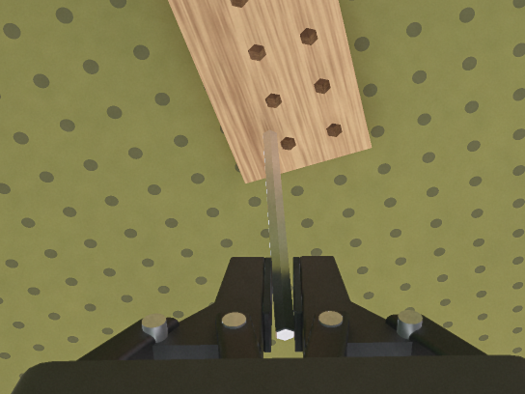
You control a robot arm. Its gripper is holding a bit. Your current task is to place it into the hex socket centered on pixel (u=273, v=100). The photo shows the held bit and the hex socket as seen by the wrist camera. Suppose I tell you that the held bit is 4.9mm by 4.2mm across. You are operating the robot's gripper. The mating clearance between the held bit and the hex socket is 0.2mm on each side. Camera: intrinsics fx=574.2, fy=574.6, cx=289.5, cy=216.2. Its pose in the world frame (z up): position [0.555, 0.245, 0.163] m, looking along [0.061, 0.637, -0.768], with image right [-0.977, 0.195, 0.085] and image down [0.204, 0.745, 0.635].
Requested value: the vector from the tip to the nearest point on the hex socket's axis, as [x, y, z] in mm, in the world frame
[-3.6, -10.6, 0.0]
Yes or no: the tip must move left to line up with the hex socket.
No
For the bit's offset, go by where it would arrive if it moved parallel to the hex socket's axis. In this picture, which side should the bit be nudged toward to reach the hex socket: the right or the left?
It should be nudged toward the right.
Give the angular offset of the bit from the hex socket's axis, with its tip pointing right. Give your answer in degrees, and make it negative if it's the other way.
1
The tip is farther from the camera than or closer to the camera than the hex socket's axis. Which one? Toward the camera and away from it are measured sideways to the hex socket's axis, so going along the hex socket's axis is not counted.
Farther
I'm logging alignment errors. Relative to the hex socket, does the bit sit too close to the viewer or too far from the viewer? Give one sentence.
It sits too far from the viewer.
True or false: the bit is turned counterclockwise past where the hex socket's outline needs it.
False
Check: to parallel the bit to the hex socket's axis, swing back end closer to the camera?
Yes
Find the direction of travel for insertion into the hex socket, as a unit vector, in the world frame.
[0.00, 0.00, -1.00]
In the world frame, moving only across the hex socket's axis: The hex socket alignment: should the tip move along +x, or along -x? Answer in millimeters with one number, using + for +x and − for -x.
-3.6
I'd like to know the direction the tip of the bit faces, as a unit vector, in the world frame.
[-0.03, -0.06, -1.00]
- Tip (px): (269, 135)
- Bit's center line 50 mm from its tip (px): (279, 253)
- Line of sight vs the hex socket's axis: 28°
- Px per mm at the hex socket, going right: 3.3
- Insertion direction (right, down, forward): [-0.09, -0.63, 0.77]
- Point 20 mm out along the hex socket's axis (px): (278, 135)
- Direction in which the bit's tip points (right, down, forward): [-0.07, -0.69, 0.72]
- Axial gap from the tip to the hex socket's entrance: 1.7 mm
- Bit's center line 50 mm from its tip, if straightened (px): (281, 243)
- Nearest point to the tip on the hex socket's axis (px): (273, 103)
